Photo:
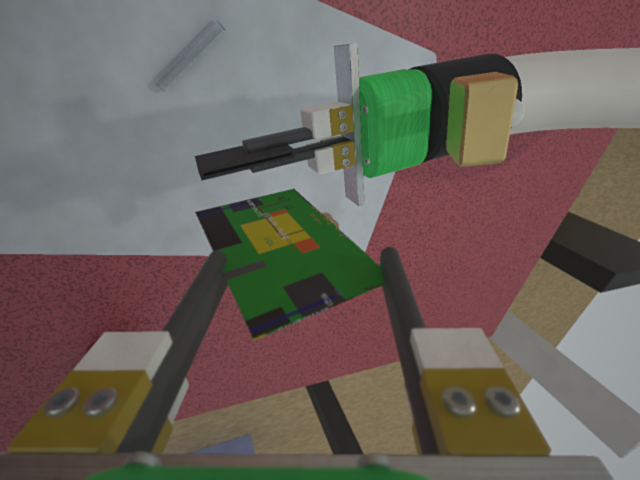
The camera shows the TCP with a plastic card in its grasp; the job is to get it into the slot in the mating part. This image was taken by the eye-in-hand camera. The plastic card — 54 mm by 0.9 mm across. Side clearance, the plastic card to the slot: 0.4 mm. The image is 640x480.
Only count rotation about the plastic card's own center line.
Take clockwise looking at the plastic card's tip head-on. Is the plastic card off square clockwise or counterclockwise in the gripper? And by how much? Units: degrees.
3.1° counterclockwise
